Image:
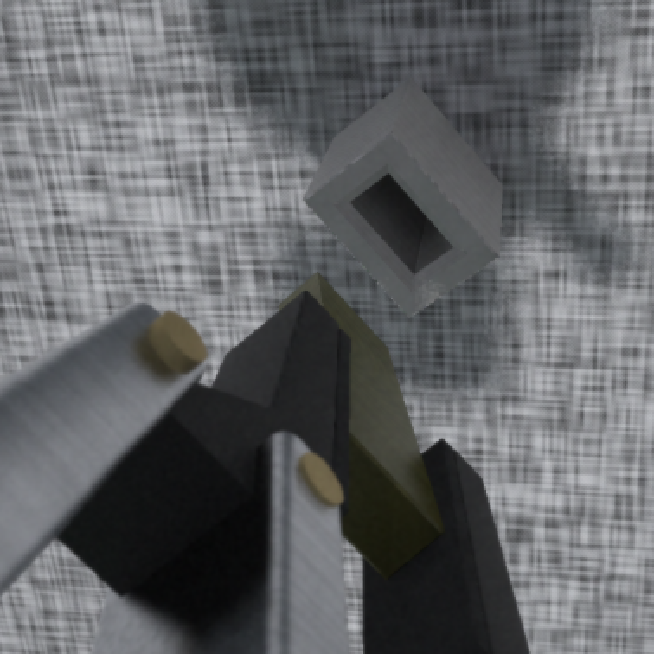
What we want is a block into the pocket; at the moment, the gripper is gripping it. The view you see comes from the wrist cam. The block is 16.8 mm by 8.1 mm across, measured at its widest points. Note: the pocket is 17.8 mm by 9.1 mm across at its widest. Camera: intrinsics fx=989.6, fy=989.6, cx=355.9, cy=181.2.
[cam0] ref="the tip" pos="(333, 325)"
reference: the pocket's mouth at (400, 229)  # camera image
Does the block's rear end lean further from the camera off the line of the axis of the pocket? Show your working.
Tip at (333, 325)
50 mm back along its center line: (359, 478)
If it were straight, that would be at (255, 554)
The difference has a component of 88.4 px nearer to the camera
At about 7.13 px/mm, that's 88.4 / 7.13 = 12.4 mm
Its rear end leans asin(12.4 / 50) = 14° that way, so its tip points further from the camera
Final answer: No
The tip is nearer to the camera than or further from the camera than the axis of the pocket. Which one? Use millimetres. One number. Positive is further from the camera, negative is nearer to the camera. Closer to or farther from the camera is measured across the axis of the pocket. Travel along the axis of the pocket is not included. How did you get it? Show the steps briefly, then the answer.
Tip at (333, 325), pocket at (400, 229)
Gap along the axis ≈ 22.6 mm
Pushed straight in, it lands at (355, 261)
Its miss has a component of 43.7 px further from the camera
Scale that way ≈ 5.07 px/mm
Offset = 43.7 / 5.07 = 8.6 mm
Final answer: 8.6
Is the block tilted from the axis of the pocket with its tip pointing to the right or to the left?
Left
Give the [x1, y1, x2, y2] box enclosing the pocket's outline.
[348, 176, 452, 279]
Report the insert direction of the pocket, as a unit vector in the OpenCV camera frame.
[0.15, -0.37, 0.91]
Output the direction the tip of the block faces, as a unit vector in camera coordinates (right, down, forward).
[-0.08, -0.19, 0.98]
